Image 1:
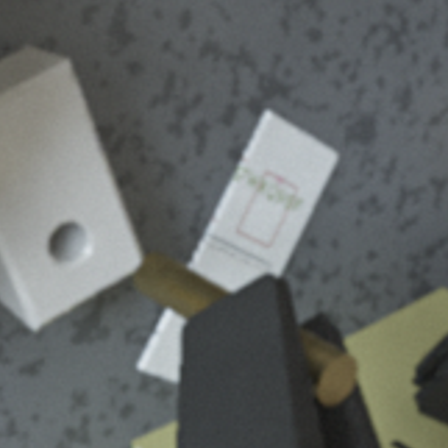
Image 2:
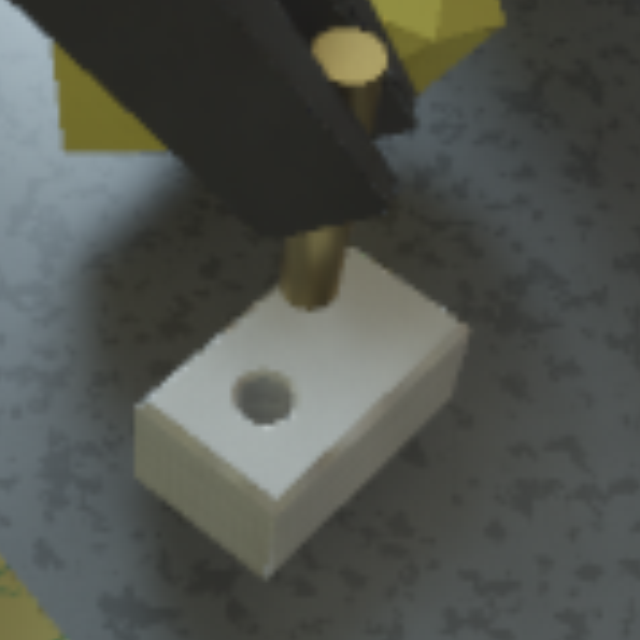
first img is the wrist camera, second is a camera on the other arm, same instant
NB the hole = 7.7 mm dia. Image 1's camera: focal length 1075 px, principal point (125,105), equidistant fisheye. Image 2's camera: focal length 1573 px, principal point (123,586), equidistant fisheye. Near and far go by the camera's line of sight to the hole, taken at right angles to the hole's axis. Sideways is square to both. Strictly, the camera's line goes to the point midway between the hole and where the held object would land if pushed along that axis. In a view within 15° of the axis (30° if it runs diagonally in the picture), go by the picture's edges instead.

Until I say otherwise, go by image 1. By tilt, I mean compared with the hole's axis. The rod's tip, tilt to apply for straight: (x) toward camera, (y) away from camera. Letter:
y
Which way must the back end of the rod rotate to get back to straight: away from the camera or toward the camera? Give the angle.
Toward the camera, 6°
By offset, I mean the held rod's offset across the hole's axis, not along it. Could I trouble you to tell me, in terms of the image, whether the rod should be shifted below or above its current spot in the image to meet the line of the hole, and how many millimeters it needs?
Below, 3.3 mm
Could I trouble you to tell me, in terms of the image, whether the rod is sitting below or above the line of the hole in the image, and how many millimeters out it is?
Above, 3.3 mm
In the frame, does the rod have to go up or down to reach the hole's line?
It has to go down in the frame.
